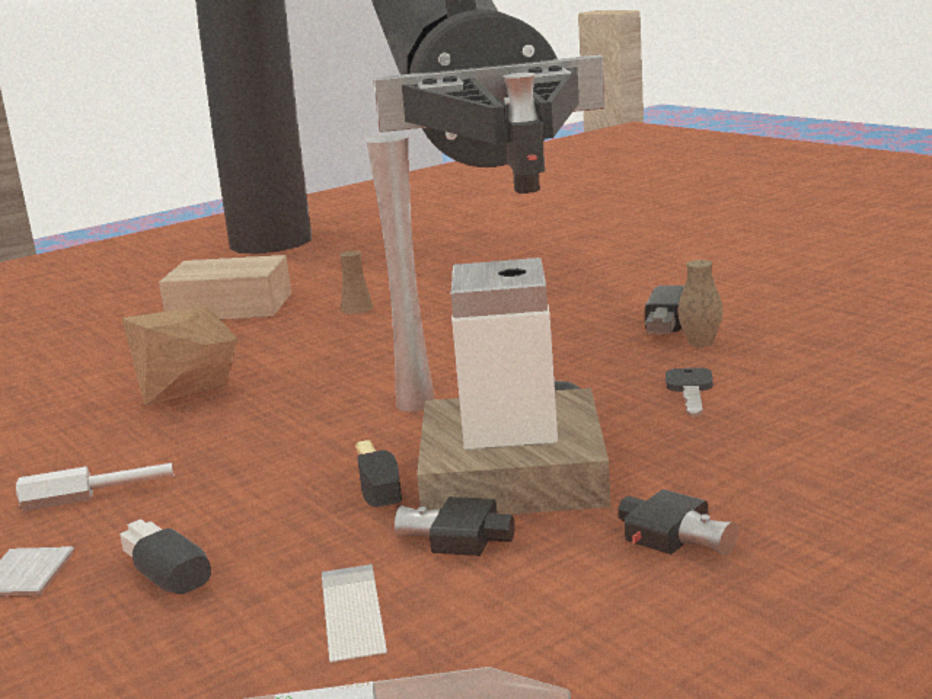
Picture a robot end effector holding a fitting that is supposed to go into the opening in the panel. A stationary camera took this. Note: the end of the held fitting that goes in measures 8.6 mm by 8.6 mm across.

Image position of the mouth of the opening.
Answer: [512, 272]
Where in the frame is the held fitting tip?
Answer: [527, 190]
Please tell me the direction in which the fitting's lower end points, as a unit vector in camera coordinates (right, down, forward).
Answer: [0.09, 0.94, 0.34]
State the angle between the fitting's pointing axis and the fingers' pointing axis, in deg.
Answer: 90°
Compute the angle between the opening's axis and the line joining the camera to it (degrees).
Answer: 74°
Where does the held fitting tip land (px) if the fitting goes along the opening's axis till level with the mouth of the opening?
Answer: [532, 272]
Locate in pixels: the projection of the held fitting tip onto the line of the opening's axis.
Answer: [506, 191]
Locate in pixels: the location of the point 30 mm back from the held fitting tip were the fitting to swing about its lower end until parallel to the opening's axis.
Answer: [521, 104]
